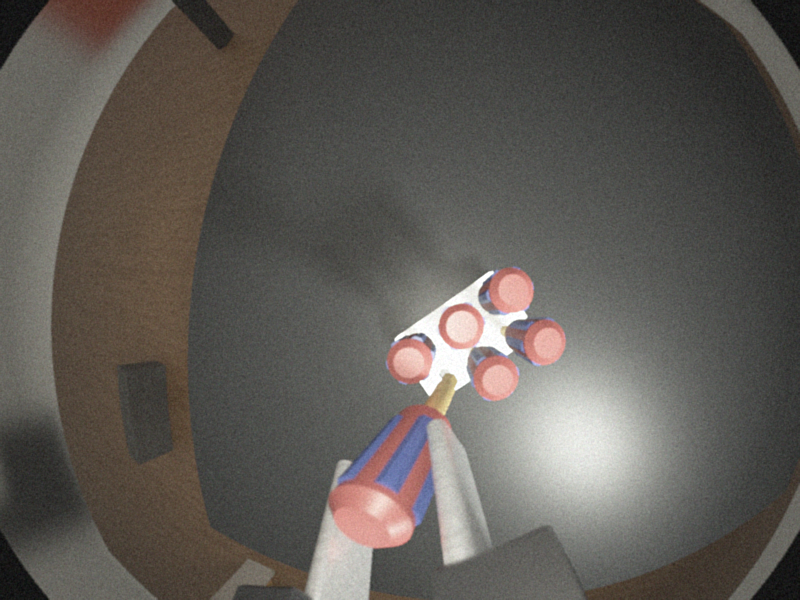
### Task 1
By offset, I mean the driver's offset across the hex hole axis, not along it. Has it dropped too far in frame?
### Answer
No

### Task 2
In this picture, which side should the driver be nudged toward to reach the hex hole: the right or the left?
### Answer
It should be nudged toward the left.

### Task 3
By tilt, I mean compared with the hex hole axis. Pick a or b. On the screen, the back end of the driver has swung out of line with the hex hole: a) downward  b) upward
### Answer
a

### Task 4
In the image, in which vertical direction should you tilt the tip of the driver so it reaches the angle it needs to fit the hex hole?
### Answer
Down

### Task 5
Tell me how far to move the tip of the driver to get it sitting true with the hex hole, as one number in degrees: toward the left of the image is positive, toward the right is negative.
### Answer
11°

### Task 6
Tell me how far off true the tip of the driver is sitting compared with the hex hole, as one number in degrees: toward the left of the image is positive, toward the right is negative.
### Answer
-11°

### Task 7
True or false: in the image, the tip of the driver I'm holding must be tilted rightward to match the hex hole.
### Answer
False
